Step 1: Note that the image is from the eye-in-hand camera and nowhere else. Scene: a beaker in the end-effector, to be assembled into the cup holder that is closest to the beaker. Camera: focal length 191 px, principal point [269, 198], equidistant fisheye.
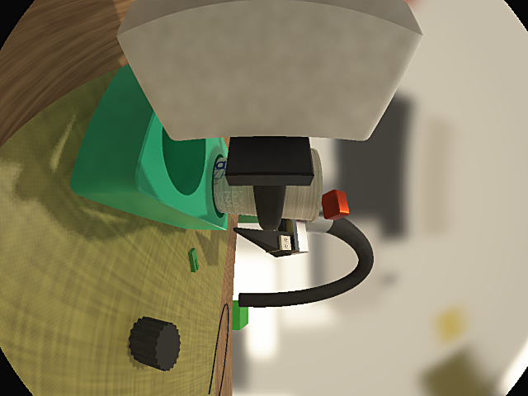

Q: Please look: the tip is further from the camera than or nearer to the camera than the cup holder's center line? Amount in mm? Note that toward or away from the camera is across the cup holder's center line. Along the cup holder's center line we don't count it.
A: Unclear from this view: probably between 8.0 mm nearer and 6.0 mm further. I'd look again from closer, or from another side.
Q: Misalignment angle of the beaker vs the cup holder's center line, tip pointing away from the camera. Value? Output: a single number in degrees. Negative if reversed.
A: 0
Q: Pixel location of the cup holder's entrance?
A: [221, 185]
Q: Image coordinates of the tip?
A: [221, 185]
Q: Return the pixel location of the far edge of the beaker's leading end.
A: [227, 185]
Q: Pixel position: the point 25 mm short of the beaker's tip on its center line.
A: [252, 184]
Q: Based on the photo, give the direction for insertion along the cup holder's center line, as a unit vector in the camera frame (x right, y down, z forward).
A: [-1.00, 0.00, 0.00]
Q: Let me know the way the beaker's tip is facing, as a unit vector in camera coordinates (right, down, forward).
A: [-1.00, 0.00, 0.00]
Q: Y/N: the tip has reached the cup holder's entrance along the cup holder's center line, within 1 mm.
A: yes
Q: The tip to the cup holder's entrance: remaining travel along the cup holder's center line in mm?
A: 0.2 mm
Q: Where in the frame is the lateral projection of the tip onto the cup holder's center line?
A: [221, 185]
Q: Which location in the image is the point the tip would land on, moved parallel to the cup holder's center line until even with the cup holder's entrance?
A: [221, 185]
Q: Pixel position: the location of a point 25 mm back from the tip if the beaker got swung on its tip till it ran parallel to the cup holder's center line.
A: [252, 184]
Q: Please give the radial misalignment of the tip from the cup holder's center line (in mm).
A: 0.6 mm
